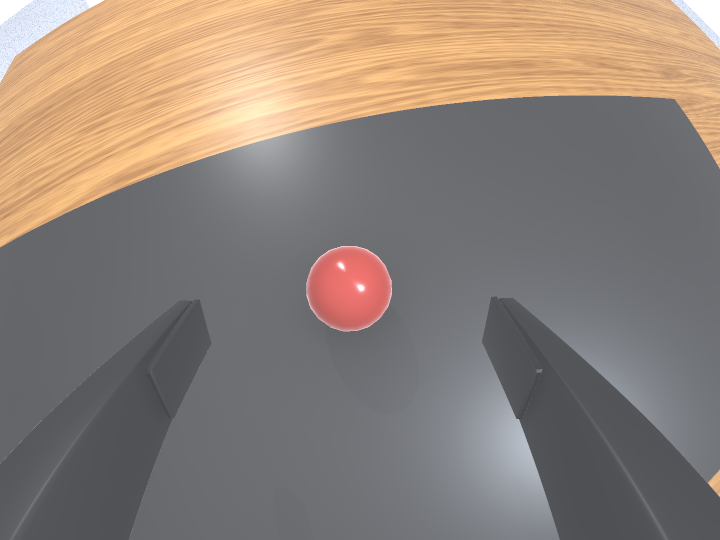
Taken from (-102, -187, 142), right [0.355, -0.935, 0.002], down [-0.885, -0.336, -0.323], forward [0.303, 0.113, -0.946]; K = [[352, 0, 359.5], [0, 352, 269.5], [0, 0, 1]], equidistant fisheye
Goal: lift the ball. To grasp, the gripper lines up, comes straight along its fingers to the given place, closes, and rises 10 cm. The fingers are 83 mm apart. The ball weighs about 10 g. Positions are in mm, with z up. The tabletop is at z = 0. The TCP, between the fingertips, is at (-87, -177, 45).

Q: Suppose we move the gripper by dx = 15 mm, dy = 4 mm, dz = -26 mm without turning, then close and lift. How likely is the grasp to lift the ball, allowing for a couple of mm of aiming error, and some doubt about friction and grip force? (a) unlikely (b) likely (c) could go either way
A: b

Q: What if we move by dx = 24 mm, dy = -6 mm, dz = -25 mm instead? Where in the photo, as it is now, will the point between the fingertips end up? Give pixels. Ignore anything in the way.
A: (385, 279)

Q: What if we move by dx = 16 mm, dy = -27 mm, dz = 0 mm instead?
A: (450, 304)
